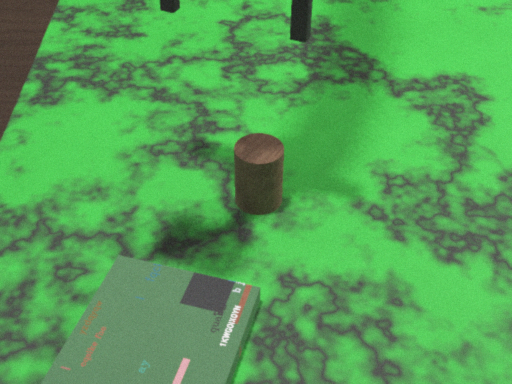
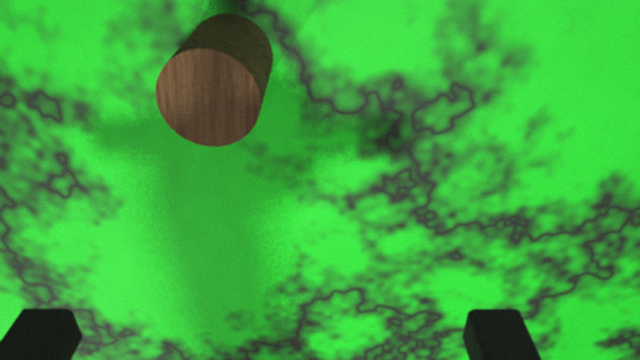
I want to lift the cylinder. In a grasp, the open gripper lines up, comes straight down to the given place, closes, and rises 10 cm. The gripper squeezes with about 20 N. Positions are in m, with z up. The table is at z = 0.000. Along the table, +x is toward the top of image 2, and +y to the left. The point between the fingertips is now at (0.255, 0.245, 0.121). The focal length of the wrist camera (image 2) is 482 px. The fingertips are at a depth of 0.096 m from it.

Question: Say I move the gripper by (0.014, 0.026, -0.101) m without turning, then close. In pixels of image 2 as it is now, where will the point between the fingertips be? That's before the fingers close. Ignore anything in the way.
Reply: (222, 81)

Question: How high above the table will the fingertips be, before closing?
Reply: 0.020 m

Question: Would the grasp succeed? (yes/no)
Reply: yes

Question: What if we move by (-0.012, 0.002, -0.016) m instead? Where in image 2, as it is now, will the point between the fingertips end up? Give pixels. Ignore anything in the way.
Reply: (271, 306)

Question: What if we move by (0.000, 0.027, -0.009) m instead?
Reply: (151, 292)

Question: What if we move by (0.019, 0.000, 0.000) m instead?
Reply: (265, 252)

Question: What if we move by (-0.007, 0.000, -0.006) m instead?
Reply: (275, 325)

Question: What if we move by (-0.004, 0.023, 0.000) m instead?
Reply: (159, 339)
